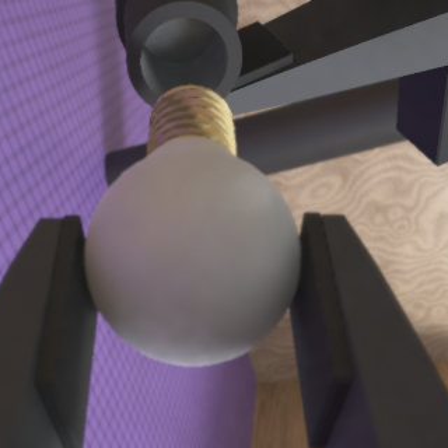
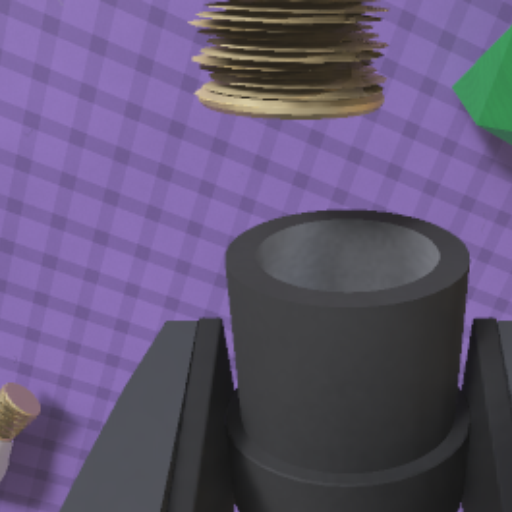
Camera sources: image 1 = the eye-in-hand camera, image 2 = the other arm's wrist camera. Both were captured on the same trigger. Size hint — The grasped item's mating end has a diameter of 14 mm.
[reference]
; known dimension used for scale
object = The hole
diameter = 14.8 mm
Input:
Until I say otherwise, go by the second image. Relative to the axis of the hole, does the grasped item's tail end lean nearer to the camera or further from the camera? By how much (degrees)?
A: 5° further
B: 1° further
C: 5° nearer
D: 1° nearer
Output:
A
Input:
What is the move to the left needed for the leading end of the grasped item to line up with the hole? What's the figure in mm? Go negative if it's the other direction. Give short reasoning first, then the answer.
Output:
Leading end at [292, 104], hole at [347, 252]
Gap along the axis ≈ 10.9 mm
Pushed straight in, it lands at [298, 247]
Its miss has a component of 49.3 px to the left
Scale that way ≈ 12.34 px/mm
Offset = 49.3 / 12.34 = 4.0 mm
Answer: -4.0
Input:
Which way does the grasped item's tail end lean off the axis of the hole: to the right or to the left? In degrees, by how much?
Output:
1° right
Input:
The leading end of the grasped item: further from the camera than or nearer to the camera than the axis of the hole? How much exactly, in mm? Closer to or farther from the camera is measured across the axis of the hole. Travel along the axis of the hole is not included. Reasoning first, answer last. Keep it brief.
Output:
The second image: leading end at [292, 104], hole at [347, 252]
The first image: leading end at [191, 122], hole at [184, 63]
Let g be the gap along the axis, d the offset away from the second image's camera, and s the offset to the right in the second image
s ≈ -4.0 mm
In the second image it looks 10.4 mm out along the axis: 0.92 g + 0.38 d + 0.01 s = 10.4
In the first image it looks -0.6 mm across the axis (right is positive): -0.99 d - 0.12 s = -0.6
Solving: g = 10.9 mm, d = 1.1 mm
Answer: 1.1 mm further
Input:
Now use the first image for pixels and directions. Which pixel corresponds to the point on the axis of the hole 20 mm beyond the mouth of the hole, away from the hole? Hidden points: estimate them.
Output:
[196, 133]
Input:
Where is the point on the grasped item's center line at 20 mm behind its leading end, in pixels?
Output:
[192, 204]
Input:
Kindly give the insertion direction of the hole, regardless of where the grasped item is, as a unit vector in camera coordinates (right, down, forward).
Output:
[-0.10, -0.80, 0.59]
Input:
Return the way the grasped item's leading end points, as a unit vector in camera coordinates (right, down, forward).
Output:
[-0.02, -0.81, 0.59]
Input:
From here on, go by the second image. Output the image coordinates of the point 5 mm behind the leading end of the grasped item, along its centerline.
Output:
[290, 26]
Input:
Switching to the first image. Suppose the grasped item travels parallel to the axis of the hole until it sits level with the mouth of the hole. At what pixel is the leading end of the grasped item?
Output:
[185, 86]
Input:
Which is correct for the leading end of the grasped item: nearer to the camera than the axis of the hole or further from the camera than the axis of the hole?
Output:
Further
